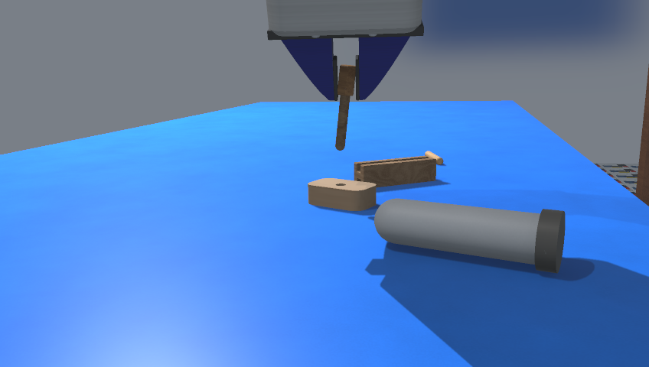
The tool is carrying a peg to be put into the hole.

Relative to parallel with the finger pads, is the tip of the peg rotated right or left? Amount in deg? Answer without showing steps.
7° left
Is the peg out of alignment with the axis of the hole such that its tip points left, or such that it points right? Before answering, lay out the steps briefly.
Tip at (339, 150)
50 mm back along its center line: (347, 77)
If it were straight, that would be at (338, 76)
The difference has a component of 8.6 px right
At about 1.5 px/mm, that's 8.6 / 1.5 = 5.7 mm
Its tail end leans asin(5.7 / 50) = 7° that way, so its tip points left
Answer: left
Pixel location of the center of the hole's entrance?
(340, 184)
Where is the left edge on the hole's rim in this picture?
(335, 184)
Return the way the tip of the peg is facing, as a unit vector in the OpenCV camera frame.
[-0.09, 0.96, 0.28]
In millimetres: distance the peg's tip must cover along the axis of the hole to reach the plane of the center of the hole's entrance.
24.9 mm
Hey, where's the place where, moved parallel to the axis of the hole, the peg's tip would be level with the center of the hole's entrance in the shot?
(340, 185)
